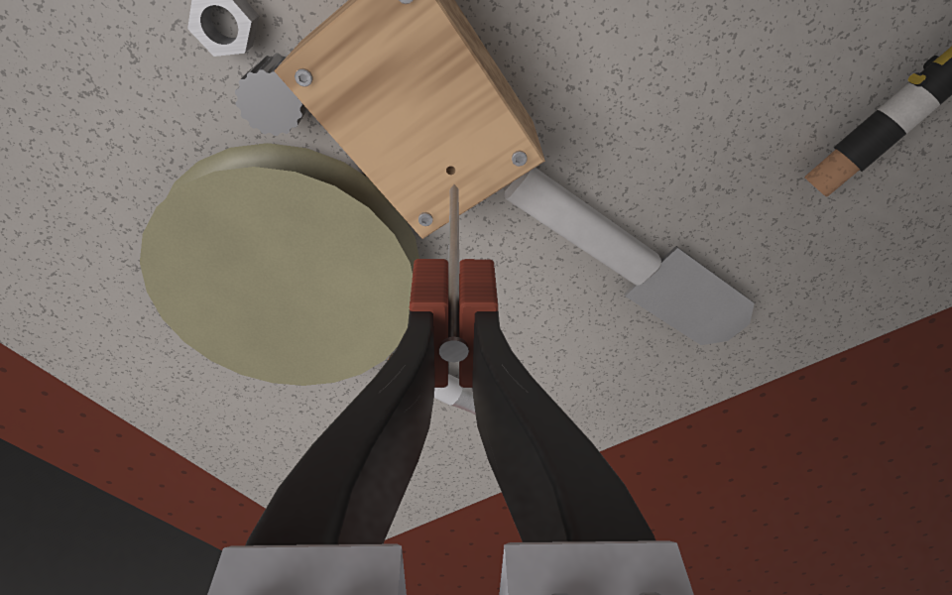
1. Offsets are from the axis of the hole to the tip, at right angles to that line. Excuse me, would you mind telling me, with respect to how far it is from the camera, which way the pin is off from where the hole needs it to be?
Too near the camera

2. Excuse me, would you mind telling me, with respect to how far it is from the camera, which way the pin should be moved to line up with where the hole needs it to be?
Farther from the camera

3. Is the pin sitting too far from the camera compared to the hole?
No

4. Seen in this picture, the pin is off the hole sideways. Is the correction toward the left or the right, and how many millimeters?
Toward the left, 1.0 mm

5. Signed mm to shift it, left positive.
1.0 mm

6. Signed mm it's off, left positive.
-1.0 mm
